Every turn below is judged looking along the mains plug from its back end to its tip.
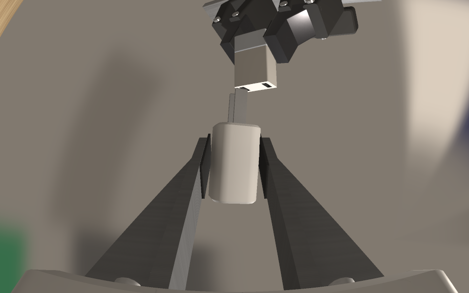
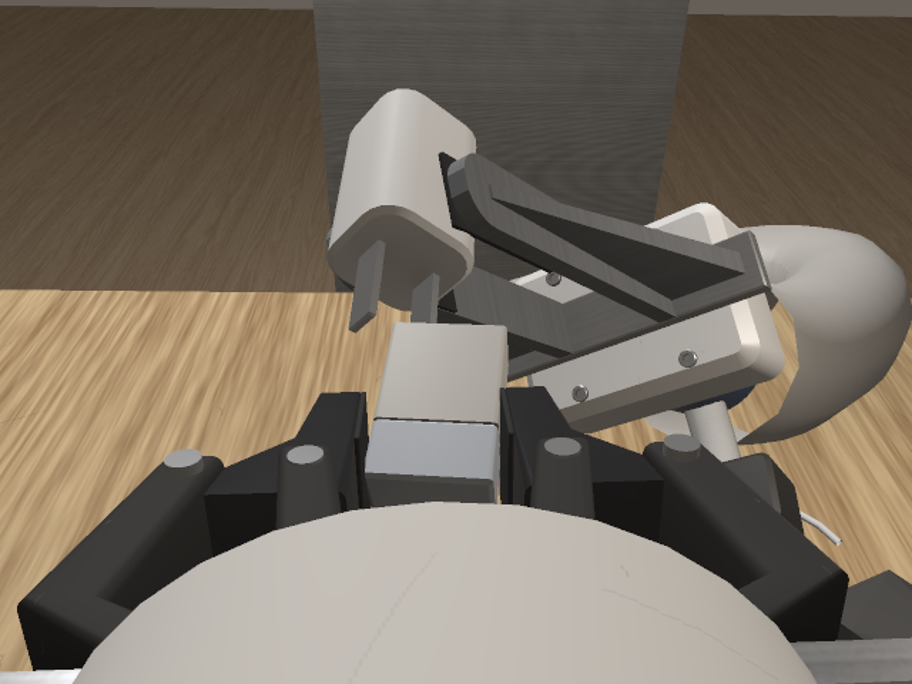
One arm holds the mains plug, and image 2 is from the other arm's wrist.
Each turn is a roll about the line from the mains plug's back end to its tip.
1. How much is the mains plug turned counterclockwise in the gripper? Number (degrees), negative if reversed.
-14
